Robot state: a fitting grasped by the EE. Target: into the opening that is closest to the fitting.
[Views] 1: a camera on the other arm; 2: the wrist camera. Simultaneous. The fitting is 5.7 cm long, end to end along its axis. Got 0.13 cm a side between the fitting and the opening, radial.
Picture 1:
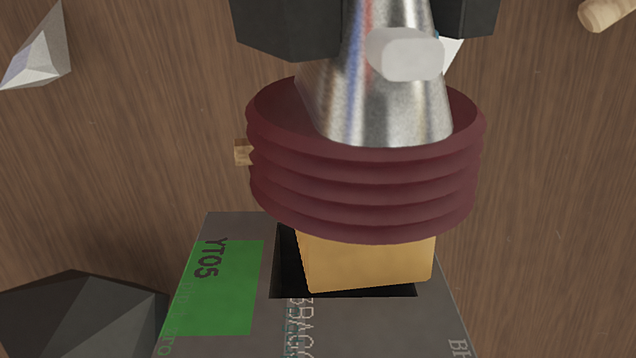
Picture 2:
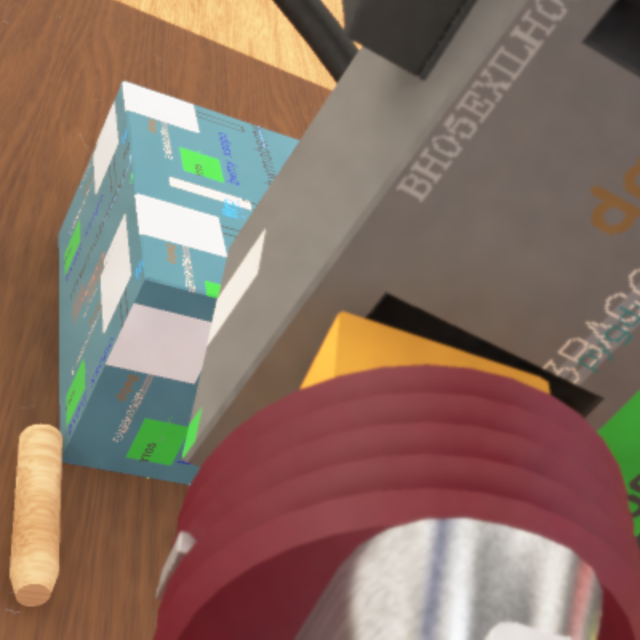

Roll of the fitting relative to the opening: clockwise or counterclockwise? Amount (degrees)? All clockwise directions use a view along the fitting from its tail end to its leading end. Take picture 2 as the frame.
counterclockwise, 8.5°

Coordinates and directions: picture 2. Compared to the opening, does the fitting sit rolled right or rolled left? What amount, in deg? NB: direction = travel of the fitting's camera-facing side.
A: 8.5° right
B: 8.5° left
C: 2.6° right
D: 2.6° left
B

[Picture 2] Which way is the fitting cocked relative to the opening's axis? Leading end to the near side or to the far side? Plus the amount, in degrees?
far side, 0.5°

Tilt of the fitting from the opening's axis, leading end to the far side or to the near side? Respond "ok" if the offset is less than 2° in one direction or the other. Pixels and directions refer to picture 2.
ok

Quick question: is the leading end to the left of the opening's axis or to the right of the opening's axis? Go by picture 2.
left

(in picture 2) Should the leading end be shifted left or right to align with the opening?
right

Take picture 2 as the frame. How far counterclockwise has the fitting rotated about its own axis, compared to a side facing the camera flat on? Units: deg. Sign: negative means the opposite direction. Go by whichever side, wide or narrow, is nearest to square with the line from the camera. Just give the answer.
-23.0

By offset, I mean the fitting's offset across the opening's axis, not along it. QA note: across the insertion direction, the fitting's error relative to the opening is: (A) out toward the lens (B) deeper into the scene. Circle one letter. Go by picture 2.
A

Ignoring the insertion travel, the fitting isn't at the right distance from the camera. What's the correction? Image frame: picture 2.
Move it farther from the camera.
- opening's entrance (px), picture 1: (339, 255)
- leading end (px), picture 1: (356, 253)
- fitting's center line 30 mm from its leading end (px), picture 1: (363, 75)
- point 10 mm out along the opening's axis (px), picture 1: (340, 202)
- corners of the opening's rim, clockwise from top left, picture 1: (278, 223), (393, 221), (415, 295), (270, 297)
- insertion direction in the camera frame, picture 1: [0.00, 0.90, 0.43]
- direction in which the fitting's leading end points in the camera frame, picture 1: [0.00, 0.90, 0.44]
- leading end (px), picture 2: (400, 416)
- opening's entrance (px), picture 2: (427, 427)
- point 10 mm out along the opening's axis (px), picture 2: (429, 516)
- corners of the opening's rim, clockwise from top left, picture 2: (387, 295), (599, 399), (461, 536), (262, 453)
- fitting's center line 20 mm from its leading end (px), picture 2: (399, 612)
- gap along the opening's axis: 0 mm
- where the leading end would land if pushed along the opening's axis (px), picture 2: (400, 414)
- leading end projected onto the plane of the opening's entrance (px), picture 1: (356, 254)

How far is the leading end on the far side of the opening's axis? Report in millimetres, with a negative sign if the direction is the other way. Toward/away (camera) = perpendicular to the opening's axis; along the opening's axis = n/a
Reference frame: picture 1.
0

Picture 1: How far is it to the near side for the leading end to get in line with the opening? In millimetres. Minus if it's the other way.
0
